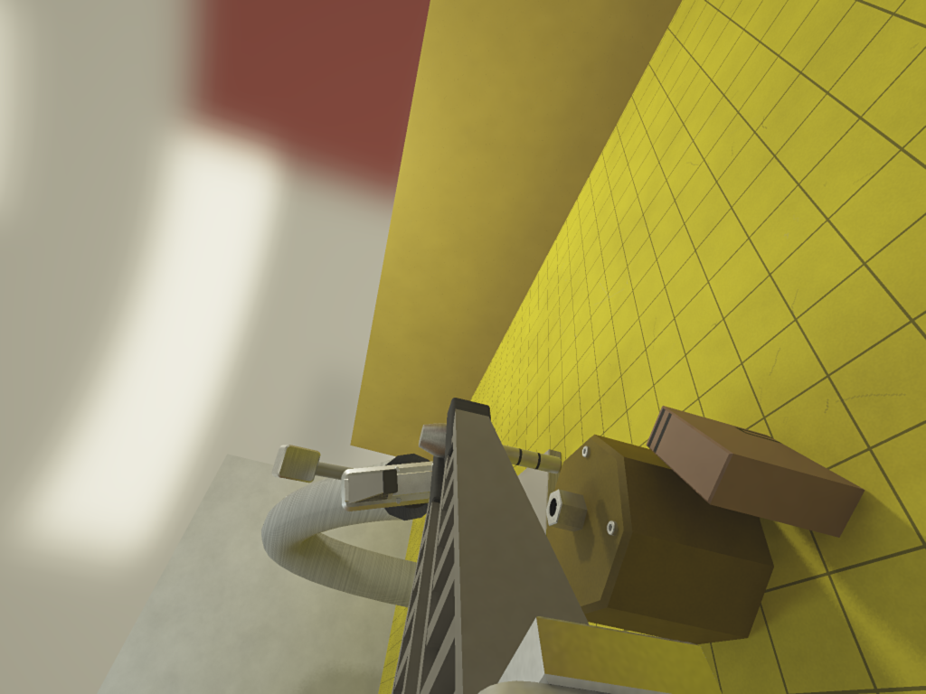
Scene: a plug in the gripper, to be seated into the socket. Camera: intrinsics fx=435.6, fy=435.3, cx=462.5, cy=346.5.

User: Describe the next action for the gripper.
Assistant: Shift the plug 1.6 cm down in the image and 0.4 cm away from the camera. Then slide it straight in.
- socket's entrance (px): [553, 507]
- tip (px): [559, 466]
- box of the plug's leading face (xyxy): [557, 460, 562, 471]
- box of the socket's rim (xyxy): [549, 497, 557, 516]
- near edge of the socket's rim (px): [556, 508]
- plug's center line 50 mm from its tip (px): [434, 438]
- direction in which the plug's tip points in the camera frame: [0.96, 0.24, 0.12]
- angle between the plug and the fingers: 90°
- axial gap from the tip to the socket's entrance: 0.2 cm
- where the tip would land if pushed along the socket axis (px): [564, 467]
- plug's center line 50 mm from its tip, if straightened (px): [435, 434]
